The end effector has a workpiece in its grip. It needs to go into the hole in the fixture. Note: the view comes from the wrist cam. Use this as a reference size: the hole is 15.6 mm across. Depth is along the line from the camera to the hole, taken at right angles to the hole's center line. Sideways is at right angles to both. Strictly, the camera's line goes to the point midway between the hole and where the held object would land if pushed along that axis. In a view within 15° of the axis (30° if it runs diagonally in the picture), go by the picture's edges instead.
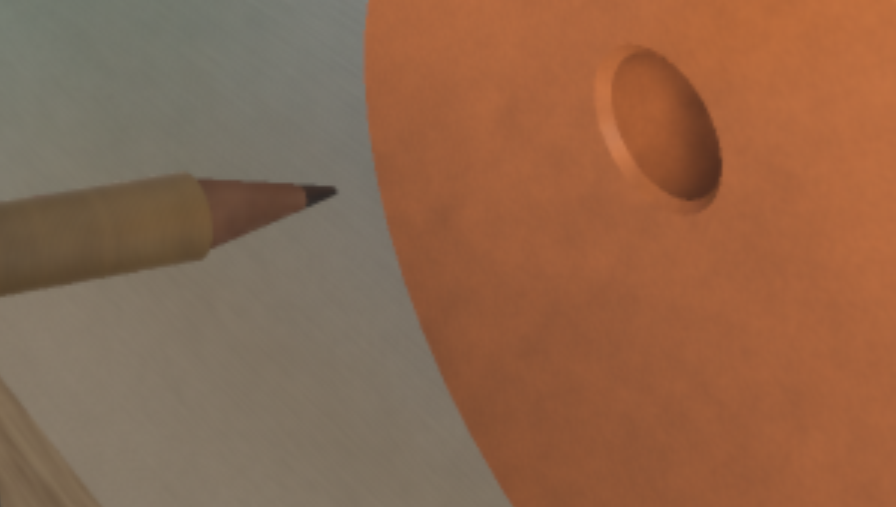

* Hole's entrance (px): [655, 129]
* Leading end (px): [334, 190]
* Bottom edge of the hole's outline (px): [689, 202]
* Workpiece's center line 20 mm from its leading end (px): [181, 217]
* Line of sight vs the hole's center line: 54°
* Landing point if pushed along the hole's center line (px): [477, 140]
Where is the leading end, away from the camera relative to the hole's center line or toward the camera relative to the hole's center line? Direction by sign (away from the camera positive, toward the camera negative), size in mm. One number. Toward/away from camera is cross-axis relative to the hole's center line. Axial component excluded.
33
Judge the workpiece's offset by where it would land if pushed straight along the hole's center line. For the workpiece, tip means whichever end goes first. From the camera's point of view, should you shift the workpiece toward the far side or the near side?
The near side
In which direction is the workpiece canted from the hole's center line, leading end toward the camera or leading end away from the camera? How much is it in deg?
5° away
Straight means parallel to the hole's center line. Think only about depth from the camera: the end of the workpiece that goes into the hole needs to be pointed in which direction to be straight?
Toward the camera
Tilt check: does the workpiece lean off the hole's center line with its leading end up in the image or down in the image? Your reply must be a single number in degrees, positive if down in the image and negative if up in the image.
8
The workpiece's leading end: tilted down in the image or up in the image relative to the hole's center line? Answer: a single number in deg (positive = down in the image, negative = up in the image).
8
